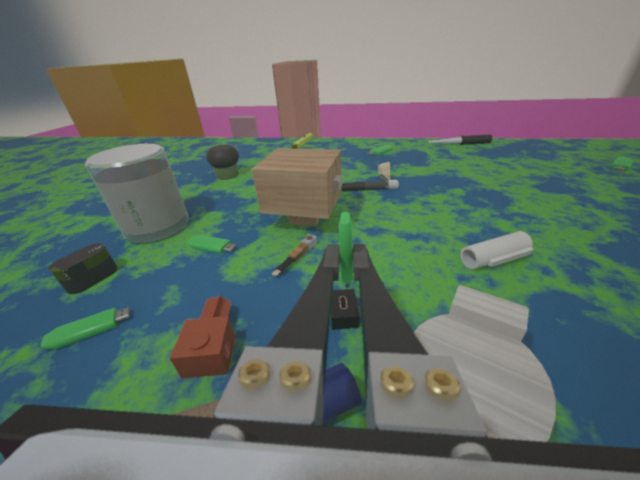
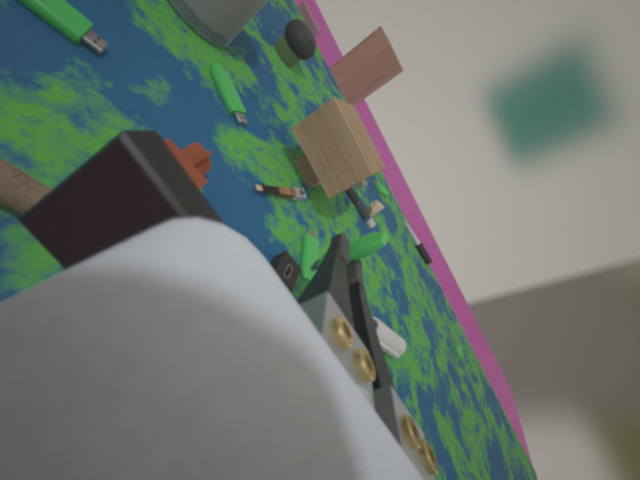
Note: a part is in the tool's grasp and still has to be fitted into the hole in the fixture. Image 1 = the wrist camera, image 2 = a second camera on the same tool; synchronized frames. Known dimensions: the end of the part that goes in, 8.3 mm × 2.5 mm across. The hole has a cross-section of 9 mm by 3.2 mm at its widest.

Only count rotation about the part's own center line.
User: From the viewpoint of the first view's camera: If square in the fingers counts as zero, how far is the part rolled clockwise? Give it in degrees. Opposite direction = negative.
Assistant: -0.1

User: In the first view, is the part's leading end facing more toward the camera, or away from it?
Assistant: Away

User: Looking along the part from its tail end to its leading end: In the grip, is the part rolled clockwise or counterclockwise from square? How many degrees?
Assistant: 0.1° counterclockwise
